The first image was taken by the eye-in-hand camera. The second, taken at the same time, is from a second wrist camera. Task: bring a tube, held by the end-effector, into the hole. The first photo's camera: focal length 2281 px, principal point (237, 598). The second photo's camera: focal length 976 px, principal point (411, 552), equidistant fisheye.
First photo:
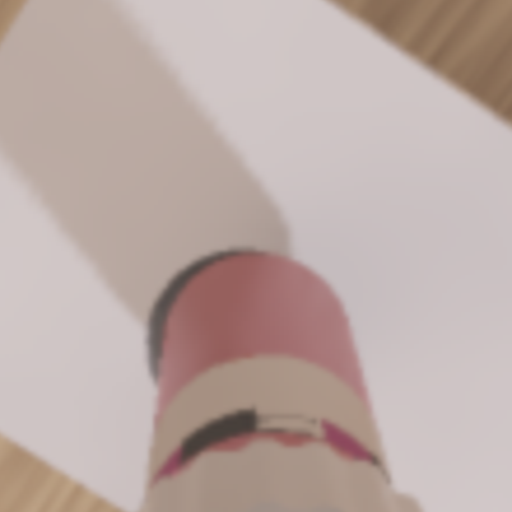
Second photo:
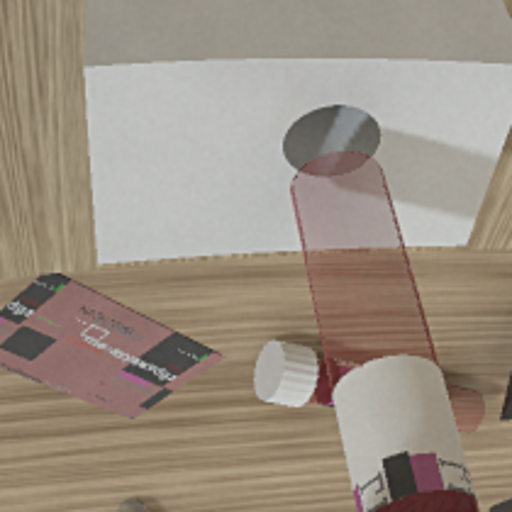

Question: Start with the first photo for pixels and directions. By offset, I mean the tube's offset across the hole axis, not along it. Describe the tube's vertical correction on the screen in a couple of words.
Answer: Move it down

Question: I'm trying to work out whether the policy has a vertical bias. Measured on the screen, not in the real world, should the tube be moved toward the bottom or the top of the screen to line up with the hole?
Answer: Bottom

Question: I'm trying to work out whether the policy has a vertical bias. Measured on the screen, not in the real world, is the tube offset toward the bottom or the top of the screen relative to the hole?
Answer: Top

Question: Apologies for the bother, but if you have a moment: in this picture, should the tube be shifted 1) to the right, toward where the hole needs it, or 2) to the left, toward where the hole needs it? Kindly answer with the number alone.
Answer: 2
